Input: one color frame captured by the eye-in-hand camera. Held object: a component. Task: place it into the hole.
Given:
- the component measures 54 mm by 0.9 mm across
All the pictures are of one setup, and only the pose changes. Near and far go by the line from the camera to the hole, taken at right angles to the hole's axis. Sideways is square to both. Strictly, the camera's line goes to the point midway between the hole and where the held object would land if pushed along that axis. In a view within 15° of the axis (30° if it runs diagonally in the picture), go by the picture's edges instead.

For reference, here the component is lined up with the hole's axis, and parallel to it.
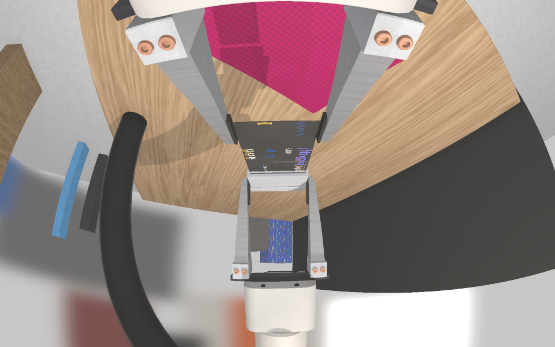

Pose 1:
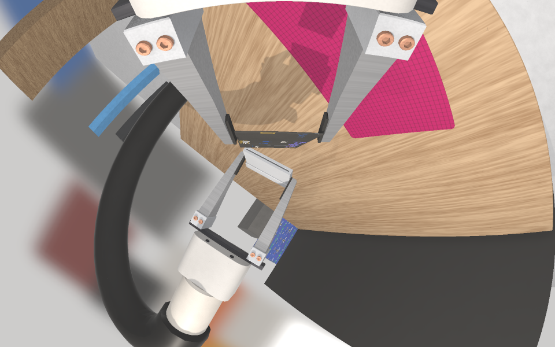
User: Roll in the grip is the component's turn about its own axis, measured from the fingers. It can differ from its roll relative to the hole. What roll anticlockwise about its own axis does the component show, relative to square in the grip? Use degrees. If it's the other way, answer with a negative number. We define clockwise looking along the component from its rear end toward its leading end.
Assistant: -1

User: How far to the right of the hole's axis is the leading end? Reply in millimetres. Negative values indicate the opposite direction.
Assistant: 2.3

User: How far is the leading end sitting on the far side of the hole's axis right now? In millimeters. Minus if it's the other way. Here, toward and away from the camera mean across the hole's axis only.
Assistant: -0.8

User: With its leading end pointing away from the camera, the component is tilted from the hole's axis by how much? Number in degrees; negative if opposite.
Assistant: 21

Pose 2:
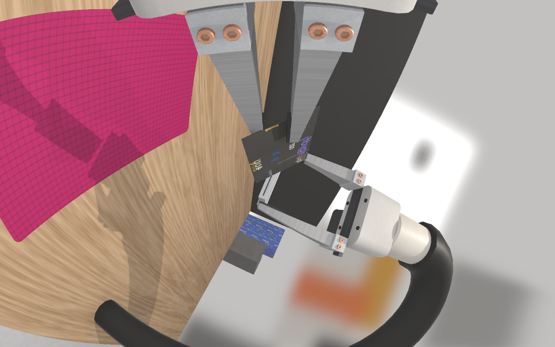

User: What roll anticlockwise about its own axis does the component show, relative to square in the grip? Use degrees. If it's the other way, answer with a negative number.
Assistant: 26

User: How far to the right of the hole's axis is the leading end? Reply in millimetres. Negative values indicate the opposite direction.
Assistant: 7.3

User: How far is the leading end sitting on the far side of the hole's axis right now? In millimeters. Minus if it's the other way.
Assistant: -0.9

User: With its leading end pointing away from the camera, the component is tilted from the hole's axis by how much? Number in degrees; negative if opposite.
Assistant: -2

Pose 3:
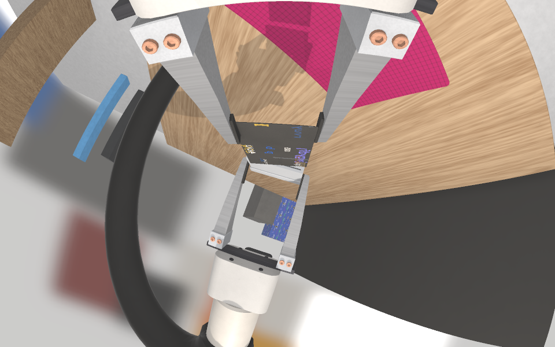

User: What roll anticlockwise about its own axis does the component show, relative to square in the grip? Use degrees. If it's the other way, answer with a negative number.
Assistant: -6

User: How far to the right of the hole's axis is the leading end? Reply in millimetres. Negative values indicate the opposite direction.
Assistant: 2.9

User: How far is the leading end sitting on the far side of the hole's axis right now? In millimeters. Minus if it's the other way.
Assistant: -5.9

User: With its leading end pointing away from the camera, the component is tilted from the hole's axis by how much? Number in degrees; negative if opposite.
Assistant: 0

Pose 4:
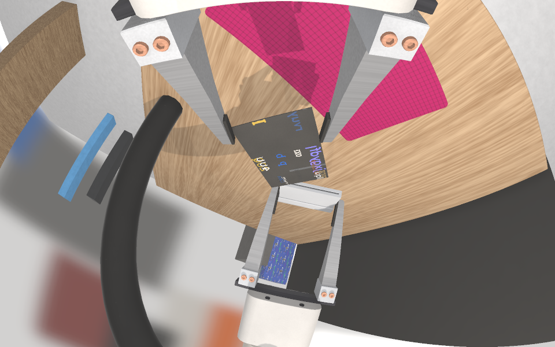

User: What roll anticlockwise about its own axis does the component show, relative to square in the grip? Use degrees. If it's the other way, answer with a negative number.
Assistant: 1

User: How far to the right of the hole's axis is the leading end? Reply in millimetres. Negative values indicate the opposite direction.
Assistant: -12.4

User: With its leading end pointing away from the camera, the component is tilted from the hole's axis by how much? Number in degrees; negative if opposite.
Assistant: 0

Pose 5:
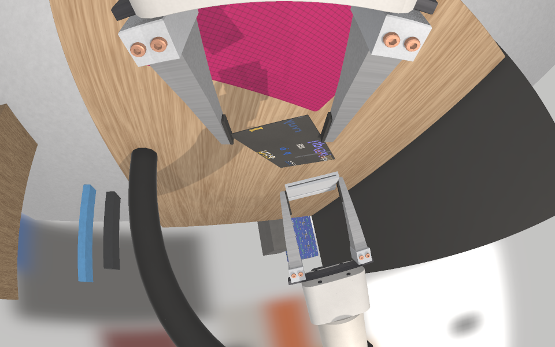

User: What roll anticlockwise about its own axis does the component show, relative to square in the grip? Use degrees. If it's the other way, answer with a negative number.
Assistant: 1

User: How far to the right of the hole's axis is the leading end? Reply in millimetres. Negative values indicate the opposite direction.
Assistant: -7.2

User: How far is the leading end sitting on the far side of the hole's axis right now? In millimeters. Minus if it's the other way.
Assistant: 5.4

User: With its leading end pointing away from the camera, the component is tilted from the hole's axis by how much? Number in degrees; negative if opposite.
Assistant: 6

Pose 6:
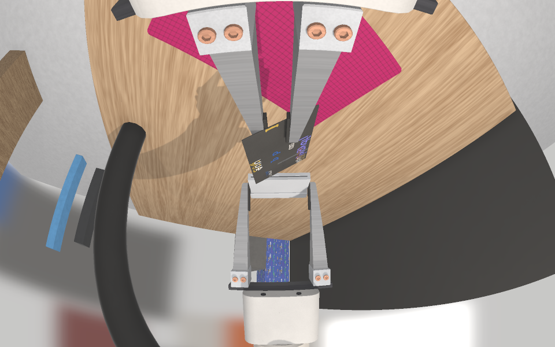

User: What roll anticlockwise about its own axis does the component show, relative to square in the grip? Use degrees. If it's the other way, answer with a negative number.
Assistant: 28

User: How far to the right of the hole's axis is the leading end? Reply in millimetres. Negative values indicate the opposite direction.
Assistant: 1.6

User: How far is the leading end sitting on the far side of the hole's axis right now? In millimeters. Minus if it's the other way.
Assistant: 4.3

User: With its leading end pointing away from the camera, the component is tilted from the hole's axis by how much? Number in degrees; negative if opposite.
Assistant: 5

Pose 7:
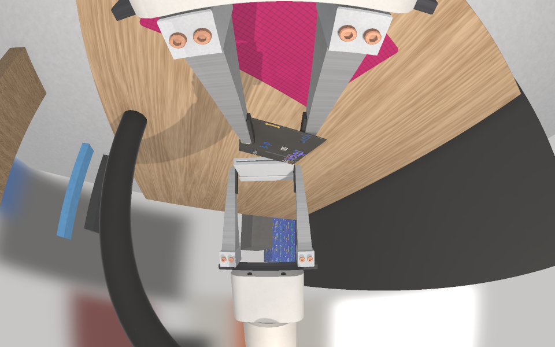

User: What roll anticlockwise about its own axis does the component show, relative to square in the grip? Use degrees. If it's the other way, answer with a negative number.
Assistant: -14

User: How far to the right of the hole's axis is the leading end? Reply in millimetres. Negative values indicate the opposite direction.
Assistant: 3.3

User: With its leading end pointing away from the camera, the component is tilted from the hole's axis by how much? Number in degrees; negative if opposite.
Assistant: 14
